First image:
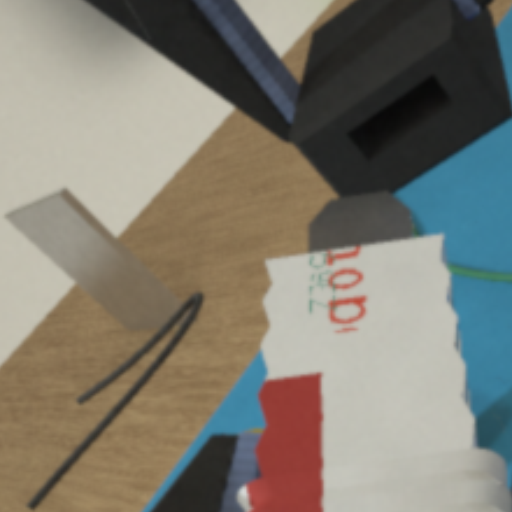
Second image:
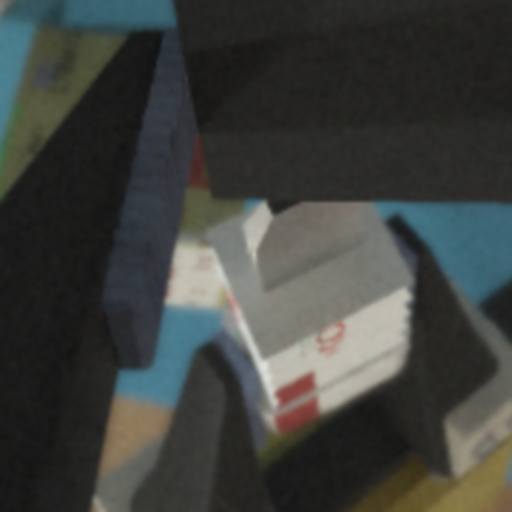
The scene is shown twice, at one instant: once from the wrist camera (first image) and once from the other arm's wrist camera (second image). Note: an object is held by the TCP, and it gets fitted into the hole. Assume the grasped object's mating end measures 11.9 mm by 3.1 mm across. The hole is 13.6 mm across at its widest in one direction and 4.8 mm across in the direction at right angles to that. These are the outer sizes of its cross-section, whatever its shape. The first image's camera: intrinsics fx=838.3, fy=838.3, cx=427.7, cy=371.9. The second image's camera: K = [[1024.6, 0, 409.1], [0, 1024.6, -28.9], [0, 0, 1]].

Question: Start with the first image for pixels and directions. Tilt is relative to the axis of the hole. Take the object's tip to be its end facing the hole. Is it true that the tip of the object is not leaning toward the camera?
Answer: No
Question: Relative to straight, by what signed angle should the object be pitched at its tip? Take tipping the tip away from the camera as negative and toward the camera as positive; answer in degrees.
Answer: -6°
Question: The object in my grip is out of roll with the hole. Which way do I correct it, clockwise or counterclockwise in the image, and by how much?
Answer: Counterclockwise, by 28°.
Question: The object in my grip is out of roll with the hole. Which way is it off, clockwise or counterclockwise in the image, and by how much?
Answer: Clockwise, by 28°.
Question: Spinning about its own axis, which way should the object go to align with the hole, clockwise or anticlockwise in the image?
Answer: It should go anticlockwise.
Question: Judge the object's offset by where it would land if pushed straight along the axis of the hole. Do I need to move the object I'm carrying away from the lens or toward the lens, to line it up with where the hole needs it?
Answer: I need to move it toward the lens.
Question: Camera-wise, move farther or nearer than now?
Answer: Nearer
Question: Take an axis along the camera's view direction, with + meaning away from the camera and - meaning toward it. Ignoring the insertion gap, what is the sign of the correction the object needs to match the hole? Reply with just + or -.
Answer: -
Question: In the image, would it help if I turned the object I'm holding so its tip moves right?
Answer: Yes
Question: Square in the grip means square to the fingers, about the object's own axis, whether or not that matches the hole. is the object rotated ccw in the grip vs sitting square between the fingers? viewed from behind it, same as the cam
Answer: yes
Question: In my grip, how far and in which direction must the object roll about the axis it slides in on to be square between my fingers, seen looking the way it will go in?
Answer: 10° clockwise
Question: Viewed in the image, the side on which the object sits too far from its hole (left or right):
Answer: Left
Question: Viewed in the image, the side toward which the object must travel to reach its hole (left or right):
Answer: Right
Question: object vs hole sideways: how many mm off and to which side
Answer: 4.4 mm, left
